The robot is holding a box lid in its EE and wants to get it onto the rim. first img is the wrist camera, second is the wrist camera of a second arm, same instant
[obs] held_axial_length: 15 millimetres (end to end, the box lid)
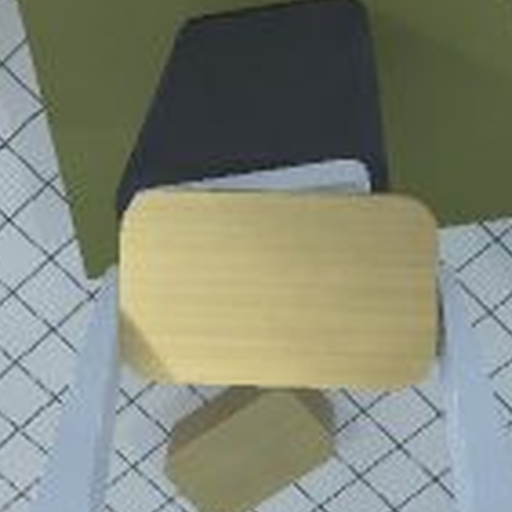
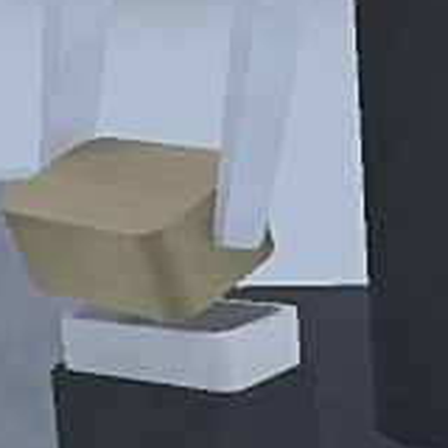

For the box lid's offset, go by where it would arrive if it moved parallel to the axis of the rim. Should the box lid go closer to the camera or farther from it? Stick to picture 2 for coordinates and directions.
Closer
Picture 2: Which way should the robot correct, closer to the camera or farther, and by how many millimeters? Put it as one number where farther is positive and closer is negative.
-2.8 mm
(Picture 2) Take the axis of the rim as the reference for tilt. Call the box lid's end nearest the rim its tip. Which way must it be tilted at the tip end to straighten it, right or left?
left
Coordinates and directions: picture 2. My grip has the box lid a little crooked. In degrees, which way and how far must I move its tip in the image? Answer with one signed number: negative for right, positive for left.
14.0°
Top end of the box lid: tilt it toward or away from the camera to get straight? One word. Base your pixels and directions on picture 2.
away
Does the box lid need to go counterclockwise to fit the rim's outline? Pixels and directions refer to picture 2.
Yes
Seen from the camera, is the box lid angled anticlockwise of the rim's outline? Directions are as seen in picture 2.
No
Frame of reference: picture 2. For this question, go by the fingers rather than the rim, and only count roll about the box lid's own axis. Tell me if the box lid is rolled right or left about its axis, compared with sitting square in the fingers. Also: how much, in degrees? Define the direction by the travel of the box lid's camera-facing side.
1.3° left
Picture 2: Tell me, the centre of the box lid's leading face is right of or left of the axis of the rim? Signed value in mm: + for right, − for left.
-3.3
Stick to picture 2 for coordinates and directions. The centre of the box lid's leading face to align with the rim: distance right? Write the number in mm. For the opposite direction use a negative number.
3.3
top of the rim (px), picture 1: x=254, y=260
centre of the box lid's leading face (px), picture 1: x=285, y=278
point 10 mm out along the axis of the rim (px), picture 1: x=250, y=295
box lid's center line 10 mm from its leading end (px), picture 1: x=280, y=285
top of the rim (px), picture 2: x=176, y=311
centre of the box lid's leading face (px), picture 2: x=150, y=266
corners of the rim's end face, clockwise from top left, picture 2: x=53, y=316, x=130, y=289, x=304, y=306, x=229, y=337
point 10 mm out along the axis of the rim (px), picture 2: x=171, y=245
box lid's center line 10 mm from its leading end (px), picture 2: x=128, y=209
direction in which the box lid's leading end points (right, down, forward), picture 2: [0.35, 0.82, 0.45]
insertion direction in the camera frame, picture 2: [0.10, 0.97, 0.24]
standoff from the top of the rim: 6.5 mm
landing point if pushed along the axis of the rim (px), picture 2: x=153, y=309
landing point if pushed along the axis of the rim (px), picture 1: x=286, y=256
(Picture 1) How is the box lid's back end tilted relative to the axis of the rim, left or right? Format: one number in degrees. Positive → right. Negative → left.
-4.0
